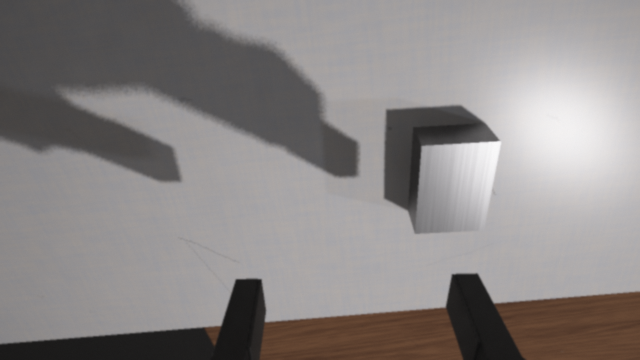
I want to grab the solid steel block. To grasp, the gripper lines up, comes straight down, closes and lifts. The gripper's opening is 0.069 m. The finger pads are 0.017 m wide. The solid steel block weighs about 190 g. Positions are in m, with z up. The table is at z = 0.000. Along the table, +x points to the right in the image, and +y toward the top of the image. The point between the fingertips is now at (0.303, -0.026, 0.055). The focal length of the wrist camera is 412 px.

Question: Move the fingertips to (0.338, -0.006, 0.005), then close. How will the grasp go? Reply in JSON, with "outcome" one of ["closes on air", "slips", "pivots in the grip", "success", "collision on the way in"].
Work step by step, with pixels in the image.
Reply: Open fingertips: (350, 177) and (503, 173)
Their height above the table: 0.005 m
Way in: clear.
The fingers overlap it by 0.013 m from their tips.
Width at the pads: 0.030 m
Once gripped, the pads press on it head-on.
Weight: about 190 g
Center of mass: (449, 180), 0.000 m horizontally from the middle of where it's gripped
The pads can hold that.
Answer: {"outcome": "success"}

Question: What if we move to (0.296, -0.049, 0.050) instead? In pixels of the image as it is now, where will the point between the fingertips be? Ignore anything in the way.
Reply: (336, 321)

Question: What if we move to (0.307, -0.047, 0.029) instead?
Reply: (358, 280)

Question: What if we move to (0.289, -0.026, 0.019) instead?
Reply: (319, 230)

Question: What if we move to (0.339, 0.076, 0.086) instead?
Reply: (591, 25)

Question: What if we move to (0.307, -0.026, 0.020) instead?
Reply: (358, 232)
